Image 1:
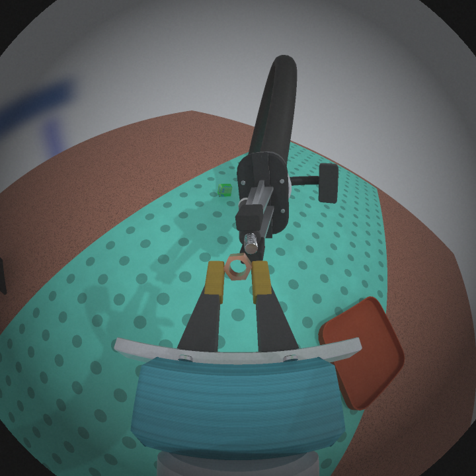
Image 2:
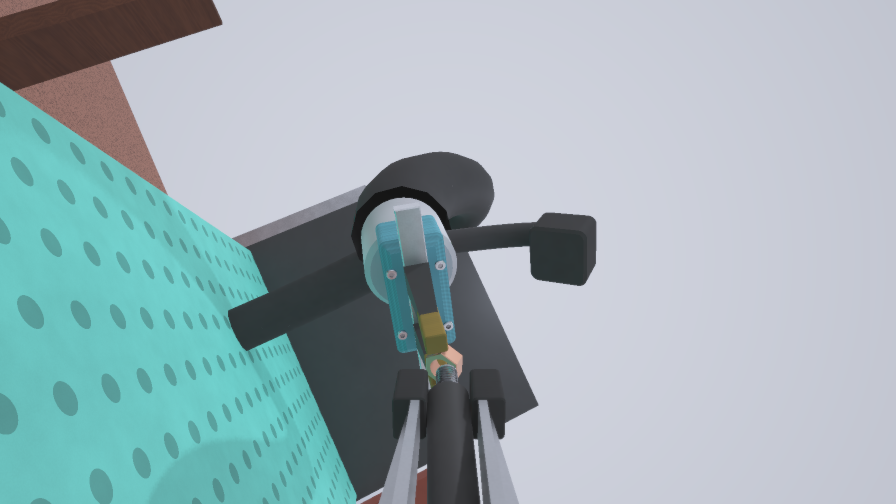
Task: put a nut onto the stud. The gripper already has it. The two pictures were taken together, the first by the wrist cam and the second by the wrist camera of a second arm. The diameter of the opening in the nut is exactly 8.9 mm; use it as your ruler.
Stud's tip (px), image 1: [251, 248]
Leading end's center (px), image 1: [238, 264]
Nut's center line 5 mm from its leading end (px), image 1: [237, 267]
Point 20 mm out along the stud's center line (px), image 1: [253, 270]
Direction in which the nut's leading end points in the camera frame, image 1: [0.10, -0.13, 0.99]
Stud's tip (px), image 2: [446, 372]
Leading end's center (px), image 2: [440, 369]
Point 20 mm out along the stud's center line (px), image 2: [444, 340]
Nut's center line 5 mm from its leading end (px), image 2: [445, 362]
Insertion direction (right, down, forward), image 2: [0.04, 0.44, -0.90]
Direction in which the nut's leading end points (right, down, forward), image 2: [-0.35, 0.36, -0.86]
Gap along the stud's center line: 11.6 mm
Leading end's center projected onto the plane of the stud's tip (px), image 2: [441, 389]
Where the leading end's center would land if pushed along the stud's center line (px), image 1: [238, 252]
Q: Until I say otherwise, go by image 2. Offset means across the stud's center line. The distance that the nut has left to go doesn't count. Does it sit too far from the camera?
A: Yes.
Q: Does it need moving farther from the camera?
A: No.
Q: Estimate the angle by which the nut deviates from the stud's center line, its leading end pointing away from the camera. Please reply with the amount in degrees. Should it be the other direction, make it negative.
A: -4.3
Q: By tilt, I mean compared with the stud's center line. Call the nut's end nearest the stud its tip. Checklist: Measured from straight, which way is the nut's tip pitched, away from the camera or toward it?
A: The tip is pitched 4.3° toward the camera.
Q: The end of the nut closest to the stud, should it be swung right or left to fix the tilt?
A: It should be swung right.
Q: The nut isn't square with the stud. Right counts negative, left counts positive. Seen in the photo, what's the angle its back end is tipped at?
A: -22.5°
